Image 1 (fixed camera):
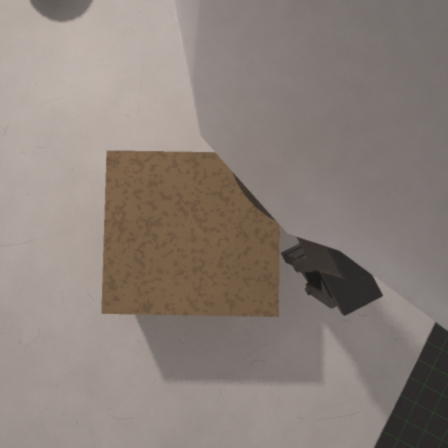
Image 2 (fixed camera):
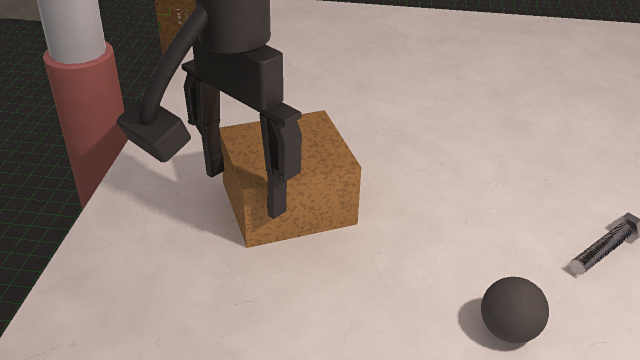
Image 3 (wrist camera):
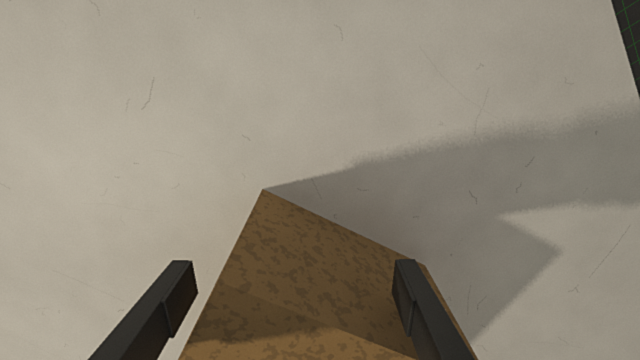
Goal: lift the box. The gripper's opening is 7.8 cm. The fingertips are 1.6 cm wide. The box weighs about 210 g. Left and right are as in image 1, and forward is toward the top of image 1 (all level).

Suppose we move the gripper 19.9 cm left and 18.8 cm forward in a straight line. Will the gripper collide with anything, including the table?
Yes
